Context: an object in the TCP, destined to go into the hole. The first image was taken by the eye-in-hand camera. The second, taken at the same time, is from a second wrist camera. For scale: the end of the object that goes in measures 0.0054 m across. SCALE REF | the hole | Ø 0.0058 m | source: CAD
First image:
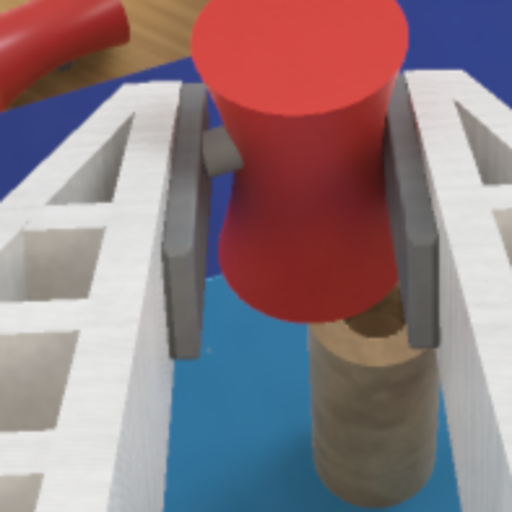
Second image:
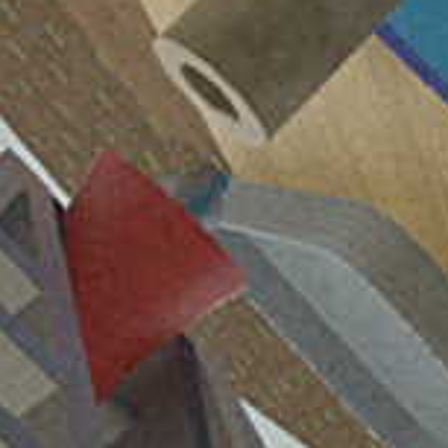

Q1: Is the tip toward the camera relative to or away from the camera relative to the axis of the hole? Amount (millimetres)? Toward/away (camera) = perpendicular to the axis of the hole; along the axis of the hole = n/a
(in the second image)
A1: Away, 2 mm

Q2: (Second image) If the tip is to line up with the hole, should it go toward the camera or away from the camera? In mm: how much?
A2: Toward, 2 mm

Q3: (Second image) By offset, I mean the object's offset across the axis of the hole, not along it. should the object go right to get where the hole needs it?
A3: no

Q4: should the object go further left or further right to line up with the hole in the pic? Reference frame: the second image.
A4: further left

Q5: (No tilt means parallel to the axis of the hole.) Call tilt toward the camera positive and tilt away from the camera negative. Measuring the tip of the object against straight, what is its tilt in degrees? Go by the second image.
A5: +2°
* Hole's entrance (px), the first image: (375, 306)
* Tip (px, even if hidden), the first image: (316, 283)
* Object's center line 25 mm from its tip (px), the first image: (301, 61)
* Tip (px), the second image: (218, 171)
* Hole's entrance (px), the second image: (209, 93)
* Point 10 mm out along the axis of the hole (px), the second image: (115, 187)
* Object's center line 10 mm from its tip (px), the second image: (126, 267)
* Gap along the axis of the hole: 3 mm
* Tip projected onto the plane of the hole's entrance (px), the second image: (249, 139)
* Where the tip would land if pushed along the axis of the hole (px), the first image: (316, 308)

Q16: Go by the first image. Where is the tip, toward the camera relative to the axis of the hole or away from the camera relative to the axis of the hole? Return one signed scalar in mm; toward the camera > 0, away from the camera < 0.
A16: 0

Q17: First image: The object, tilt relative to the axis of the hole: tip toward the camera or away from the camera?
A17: Toward

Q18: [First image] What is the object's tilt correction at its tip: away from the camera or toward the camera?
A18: The tip needs 2° away from the camera.
